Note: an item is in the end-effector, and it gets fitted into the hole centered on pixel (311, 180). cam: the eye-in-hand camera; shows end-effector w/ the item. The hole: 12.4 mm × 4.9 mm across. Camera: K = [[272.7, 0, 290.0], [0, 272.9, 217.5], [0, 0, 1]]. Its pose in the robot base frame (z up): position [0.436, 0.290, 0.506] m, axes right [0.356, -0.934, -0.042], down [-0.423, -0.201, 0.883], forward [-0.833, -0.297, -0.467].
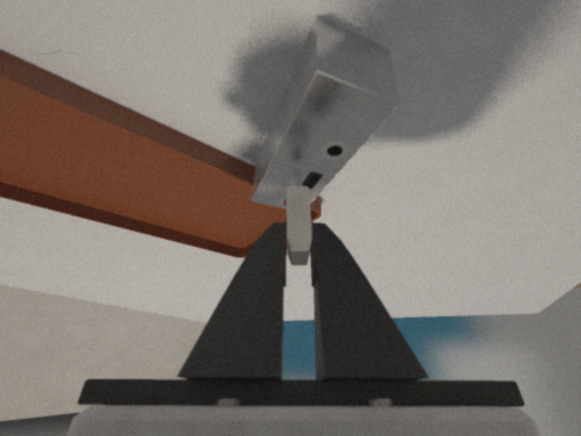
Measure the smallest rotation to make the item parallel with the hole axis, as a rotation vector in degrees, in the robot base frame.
[0, -9, 0]
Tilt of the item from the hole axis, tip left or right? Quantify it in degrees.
left, 4°
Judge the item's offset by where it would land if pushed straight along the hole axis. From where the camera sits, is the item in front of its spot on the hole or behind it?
in front
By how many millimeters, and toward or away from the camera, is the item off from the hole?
11.2 mm toward the camera.
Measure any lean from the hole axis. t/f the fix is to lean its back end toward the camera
false
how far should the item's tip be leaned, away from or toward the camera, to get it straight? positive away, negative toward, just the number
-8°
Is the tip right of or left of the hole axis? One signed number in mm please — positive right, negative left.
-7.4
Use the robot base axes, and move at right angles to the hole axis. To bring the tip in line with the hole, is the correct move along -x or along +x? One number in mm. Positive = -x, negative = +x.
7.5
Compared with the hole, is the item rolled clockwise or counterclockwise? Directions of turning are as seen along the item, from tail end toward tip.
counterclockwise
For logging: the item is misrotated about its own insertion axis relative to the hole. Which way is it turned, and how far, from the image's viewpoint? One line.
counterclockwise 21 degrees
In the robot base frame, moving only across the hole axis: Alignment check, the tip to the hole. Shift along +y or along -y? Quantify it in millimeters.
-y, 11.1 mm
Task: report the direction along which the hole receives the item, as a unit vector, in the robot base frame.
[0.00, 0.00, -1.00]
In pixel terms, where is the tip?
[296, 178]
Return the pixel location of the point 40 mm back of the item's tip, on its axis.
[299, 255]
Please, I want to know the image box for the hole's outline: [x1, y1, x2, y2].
[302, 172, 321, 188]
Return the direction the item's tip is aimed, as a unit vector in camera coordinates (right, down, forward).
[-0.02, -0.81, 0.59]
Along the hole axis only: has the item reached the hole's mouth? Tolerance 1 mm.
no
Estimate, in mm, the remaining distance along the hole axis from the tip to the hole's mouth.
6.7 mm
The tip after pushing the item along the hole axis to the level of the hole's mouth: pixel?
[296, 166]
